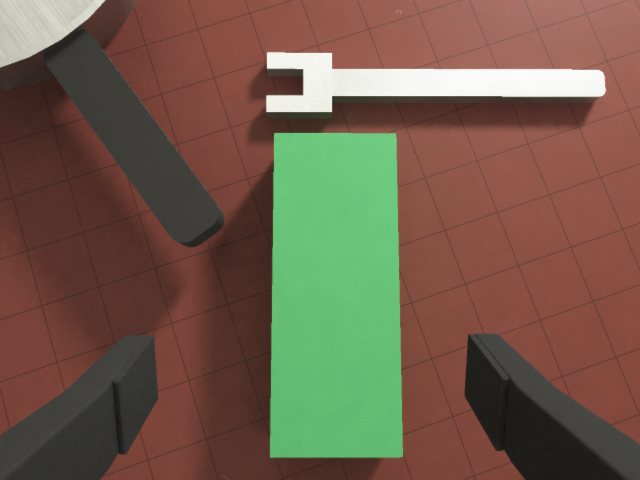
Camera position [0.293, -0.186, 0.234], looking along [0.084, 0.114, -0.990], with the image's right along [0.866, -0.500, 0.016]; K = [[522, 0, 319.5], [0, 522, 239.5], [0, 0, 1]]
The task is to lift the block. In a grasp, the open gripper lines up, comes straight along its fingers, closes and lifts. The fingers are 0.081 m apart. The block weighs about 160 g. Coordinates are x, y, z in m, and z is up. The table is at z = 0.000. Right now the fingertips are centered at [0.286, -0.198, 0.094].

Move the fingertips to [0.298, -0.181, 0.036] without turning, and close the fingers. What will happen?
The fingers miss it, and close on air.

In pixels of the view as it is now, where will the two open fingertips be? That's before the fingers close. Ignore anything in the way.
[209, 295] and [423, 294]

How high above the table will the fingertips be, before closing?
0.036 m
